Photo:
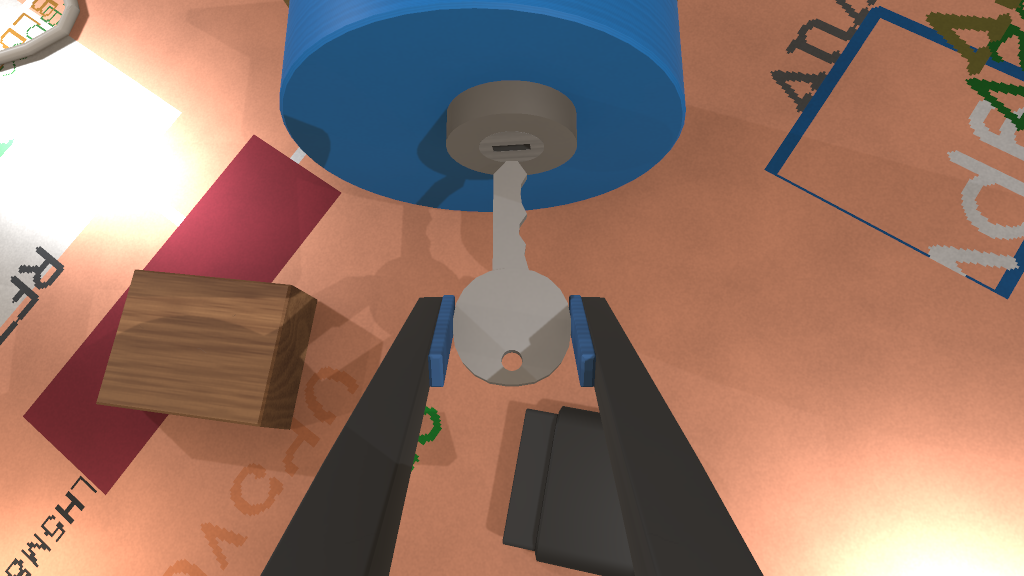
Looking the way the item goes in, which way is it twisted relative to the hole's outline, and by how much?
Clockwise, 7°
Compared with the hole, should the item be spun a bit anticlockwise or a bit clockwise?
anticlockwise
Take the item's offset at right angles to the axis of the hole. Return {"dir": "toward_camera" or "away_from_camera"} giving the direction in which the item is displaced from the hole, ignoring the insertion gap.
{"dir": "away_from_camera"}
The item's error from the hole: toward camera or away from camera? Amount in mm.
Away from camera, 1 mm.
